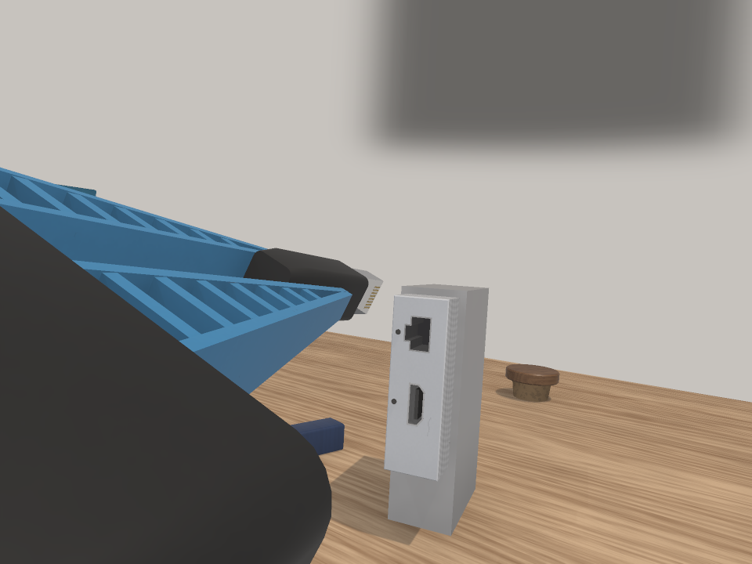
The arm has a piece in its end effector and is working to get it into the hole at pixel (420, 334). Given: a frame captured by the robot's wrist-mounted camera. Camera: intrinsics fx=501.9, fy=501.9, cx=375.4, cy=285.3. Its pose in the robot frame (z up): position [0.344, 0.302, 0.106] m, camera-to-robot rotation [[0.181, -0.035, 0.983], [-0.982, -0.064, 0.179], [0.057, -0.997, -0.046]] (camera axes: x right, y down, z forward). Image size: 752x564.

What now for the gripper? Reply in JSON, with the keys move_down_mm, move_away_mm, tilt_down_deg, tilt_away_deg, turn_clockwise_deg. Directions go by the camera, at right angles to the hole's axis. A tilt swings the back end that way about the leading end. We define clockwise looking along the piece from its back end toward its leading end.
{"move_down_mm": 17.3, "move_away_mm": -2.5, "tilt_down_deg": 5, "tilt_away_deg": -3, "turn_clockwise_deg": -25}
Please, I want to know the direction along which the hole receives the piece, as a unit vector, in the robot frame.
[0.98, -0.21, 0.00]
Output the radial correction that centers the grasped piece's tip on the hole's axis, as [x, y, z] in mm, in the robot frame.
[-1.6, -7.1, -15.9]
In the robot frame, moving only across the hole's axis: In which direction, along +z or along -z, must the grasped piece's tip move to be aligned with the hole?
-z
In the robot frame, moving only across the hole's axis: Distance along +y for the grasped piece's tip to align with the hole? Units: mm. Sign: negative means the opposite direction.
-7
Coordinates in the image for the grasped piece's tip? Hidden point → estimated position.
[367, 292]
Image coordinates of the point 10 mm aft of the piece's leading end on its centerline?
[351, 291]
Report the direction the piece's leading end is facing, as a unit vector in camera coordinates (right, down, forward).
[0.44, 0.06, 0.89]
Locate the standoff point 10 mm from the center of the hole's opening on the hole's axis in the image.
[411, 337]
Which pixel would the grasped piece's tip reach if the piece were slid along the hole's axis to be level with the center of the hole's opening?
[404, 289]
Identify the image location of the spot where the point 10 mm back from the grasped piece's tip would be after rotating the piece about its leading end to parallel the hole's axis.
[353, 293]
